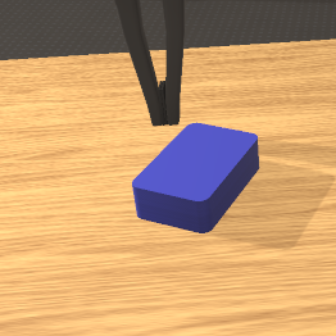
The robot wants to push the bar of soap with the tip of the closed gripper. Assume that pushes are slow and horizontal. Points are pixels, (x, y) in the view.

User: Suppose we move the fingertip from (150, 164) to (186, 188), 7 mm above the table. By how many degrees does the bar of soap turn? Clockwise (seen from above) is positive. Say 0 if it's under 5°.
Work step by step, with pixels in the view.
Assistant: In the view, it goes mostly right.
The center of mass is at (198, 174). Projected to the push's height, it's at (199, 181).
The push's line passes below the center of mass.
Pushing right, below the center of mass, turns it counterclockwise.
Answer: -21
